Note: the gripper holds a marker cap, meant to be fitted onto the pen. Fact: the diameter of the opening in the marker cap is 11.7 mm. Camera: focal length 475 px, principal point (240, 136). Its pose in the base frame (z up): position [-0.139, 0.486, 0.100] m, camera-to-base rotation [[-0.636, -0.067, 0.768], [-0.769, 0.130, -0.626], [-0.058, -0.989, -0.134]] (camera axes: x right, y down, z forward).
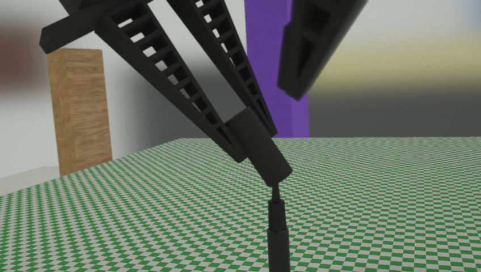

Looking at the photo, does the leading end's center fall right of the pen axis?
yes
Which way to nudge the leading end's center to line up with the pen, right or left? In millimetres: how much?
2.8 mm left
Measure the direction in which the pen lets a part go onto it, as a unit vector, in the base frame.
[0.00, 0.00, -1.00]
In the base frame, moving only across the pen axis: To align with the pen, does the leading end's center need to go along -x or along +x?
+x
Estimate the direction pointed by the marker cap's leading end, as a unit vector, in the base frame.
[-0.35, -0.38, -0.85]
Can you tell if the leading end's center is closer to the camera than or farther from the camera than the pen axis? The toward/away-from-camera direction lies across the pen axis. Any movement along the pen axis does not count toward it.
closer
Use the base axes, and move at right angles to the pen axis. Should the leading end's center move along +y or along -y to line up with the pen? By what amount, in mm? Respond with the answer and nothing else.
20.8 mm -y
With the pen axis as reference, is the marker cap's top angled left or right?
left
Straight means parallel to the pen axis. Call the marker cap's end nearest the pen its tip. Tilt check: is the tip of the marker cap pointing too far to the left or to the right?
right
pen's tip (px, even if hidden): (275, 182)
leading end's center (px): (280, 178)
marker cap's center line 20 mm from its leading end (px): (257, 145)
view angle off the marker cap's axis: 78°
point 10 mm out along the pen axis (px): (274, 164)
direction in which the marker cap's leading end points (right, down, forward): [0.57, 0.82, 0.09]
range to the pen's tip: 27.1 cm
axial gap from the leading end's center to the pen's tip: 9.8 mm
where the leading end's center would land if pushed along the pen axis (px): (281, 197)
